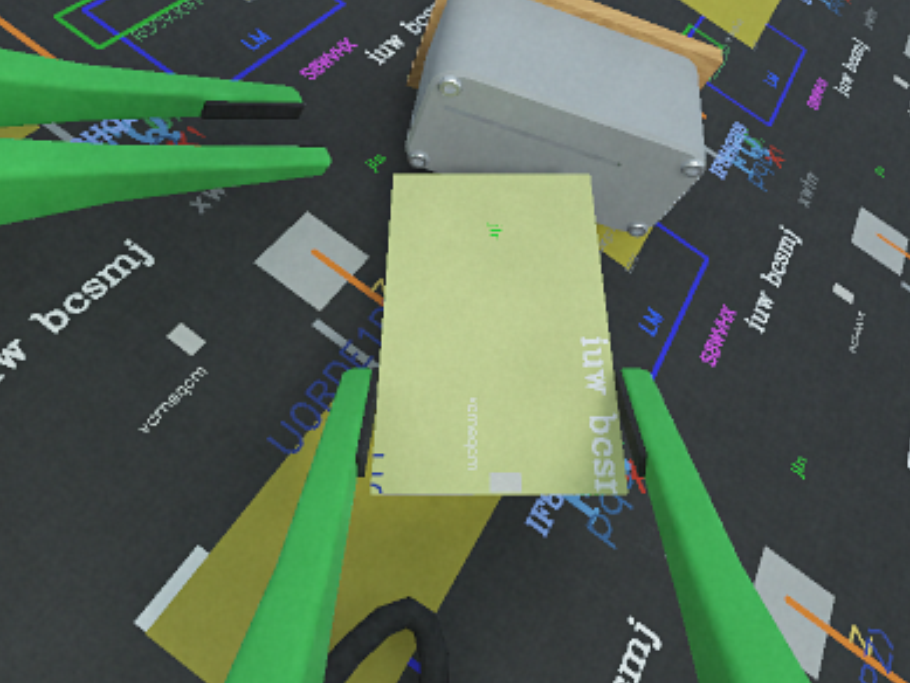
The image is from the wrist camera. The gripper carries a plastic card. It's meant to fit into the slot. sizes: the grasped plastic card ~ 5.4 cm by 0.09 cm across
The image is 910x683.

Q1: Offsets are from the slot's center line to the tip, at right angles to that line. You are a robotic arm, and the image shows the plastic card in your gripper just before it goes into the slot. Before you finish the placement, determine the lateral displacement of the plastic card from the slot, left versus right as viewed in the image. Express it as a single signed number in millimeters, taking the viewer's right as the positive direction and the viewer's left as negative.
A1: -10.7 mm
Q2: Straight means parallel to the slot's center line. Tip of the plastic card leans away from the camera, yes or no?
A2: No
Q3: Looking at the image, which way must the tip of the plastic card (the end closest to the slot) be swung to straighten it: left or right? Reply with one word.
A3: right
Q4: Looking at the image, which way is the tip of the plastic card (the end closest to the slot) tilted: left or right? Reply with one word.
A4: left
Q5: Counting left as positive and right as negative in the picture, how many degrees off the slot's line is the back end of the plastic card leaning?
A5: -7°
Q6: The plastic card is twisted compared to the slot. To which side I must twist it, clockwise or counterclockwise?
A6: Clockwise
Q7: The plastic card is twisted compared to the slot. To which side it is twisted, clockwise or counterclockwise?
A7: Counterclockwise
